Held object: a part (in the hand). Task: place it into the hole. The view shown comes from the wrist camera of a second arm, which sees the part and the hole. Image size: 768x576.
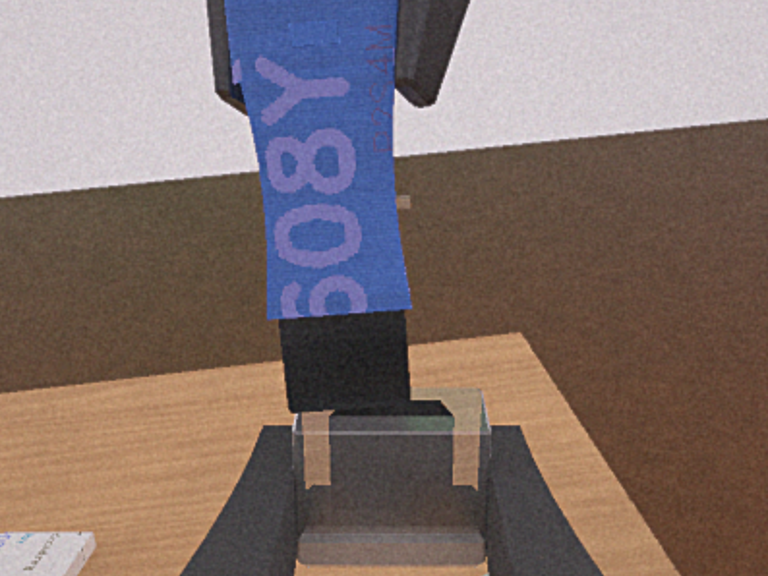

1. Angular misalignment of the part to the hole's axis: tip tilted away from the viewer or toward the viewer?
Toward

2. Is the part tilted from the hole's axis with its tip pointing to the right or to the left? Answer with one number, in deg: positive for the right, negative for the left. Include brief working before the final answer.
Tip at (350, 403)
50 mm back along its center line: (320, 65)
If it were straight, that would be at (344, 65)
The difference has a component of 26.0 px to the left
At about 7.33 px/mm, that's 26.0 / 7.33 = 3.5 mm
Its back end leans asin(3.5 / 50) = 4° that way, so its tip points to the right
Answer: +4

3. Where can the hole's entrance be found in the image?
(391, 408)

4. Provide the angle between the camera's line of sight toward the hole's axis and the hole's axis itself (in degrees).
64

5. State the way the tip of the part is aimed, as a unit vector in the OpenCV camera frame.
[0.07, 0.96, 0.26]

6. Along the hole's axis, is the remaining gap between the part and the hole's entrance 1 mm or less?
Yes

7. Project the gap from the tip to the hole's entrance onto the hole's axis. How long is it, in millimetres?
0.9 mm

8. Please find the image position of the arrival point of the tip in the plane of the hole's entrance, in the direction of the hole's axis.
(350, 408)
